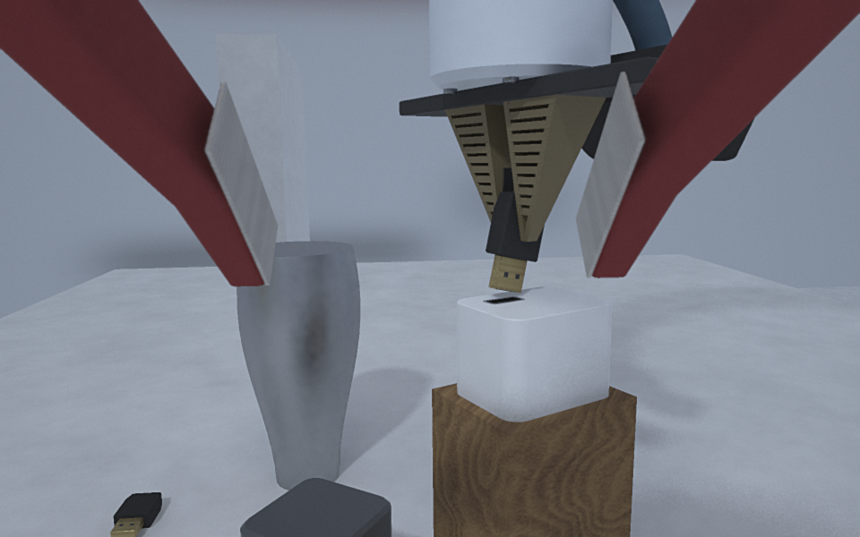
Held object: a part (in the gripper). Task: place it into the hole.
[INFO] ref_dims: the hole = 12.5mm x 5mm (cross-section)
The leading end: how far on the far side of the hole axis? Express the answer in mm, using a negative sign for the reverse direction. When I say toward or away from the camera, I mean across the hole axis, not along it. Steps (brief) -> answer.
Leading end at (504, 290), hole at (503, 300)
Gap along the axis ≈ 2.6 mm
Pushed straight in, it lands at (504, 297)
Its miss has a component of 2.9 px away from the camera
Scale that way ≈ 0.62 px/mm
Offset = 2.9 / 0.62 = 4.7 mm
Final answer: 4.7

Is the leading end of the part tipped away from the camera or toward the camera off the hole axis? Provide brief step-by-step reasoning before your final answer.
If it were straight, the part would be seen about 78° from end-on
It's seen about 87° from end-on
Its top leans 87 - 78 = 9° away from the camera, so its leading end points toward the camera
Final answer: toward

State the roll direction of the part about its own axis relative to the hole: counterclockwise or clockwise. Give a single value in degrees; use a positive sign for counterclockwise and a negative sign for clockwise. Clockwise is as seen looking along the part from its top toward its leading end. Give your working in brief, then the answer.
Across its leading end, its midline runs from (491, 288) to (517, 292)
Matched to the hole, that would run from (491, 288) to (517, 292)
So it's rolled about 0°
Final answer: 0

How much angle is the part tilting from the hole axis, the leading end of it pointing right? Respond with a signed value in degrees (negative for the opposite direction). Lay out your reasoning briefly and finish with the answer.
Leading end at (504, 290)
20 mm back along its center line: (515, 235)
If it were straight, that would be at (505, 235)
The difference has a component of 10.3 px right
At about 2.83 px/mm, that's 10.3 / 2.83 = 3.6 mm
Its top leans asin(3.6 / 20) = 10° that way, so its leading end points left
Final answer: -10

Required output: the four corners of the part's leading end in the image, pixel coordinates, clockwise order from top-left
(488, 287), (513, 291), (521, 293), (495, 289)

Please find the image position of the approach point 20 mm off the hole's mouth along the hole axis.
(504, 244)

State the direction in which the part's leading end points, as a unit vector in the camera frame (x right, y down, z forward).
[-0.19, 0.98, 0.03]

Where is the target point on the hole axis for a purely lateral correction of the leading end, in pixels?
(504, 293)

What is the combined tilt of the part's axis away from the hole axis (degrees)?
14°
